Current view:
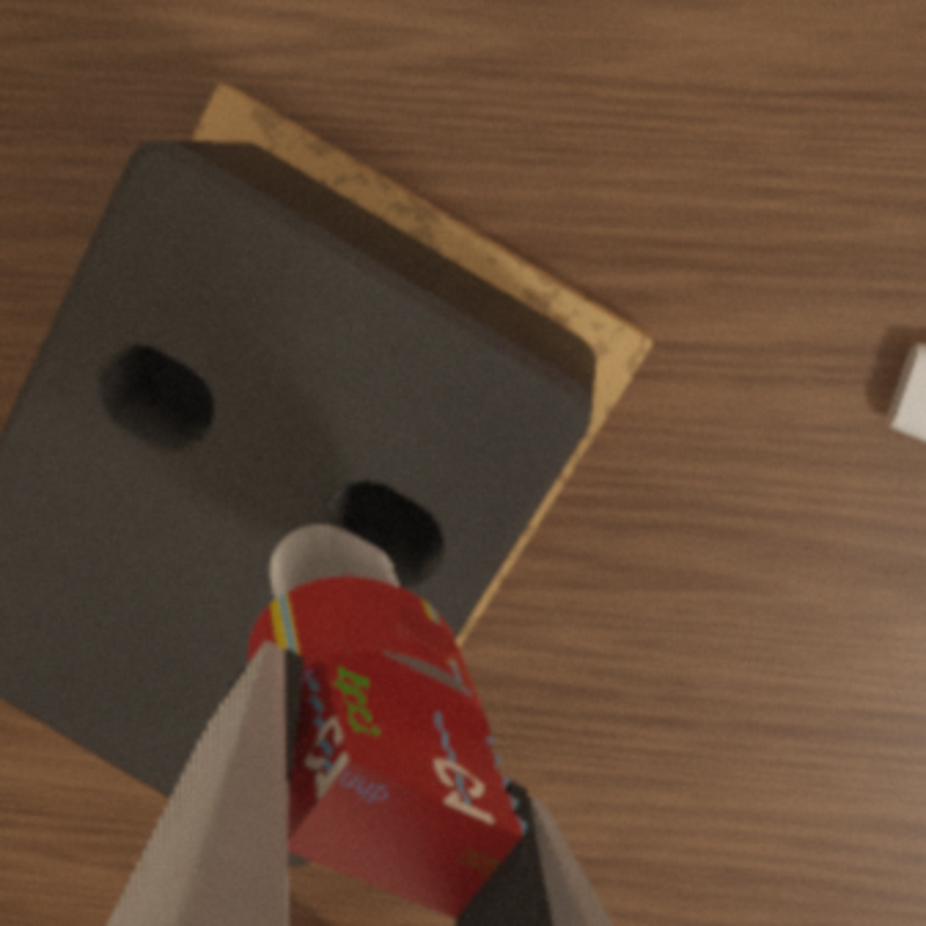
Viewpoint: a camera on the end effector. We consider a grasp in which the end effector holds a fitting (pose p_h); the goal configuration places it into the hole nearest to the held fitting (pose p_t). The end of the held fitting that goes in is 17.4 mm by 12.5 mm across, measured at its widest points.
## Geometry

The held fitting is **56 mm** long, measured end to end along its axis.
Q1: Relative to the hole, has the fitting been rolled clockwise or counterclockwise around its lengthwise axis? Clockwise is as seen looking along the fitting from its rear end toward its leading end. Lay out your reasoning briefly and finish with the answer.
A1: Across its leading end, its midline runs from [308, 605] to [355, 536]
Matched to the hole, that would run from [311, 606] to [353, 535]
So it's rolled about 4° clockwise
Answer: clockwise

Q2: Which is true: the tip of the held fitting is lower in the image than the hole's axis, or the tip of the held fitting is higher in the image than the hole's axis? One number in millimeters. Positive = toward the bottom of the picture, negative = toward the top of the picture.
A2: 1.4

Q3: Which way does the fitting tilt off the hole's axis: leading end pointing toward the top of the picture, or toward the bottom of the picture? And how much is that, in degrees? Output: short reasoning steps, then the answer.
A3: Leading end at [332, 571]
50 mm back along its center line: [394, 805]
If it were straight, that would be at [232, 720]
The difference has a component of 89.4 px toward the bottom of the picture
At about 9.1 px/mm, that's 89.4 / 9.1 = 9.8 mm
Its rear end leans asin(9.8 / 50) = 11° that way, so its leading end points toward the top of the picture
Answer: up, 11 degrees
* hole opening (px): [382, 534]
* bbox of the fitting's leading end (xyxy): [273, 524, 389, 616]
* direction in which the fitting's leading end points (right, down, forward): [-0.16, -0.46, 0.87]
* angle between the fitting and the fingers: 11 degrees
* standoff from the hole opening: 14.5 mm
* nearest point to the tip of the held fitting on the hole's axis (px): [365, 563]
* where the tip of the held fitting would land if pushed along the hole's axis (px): [351, 541]
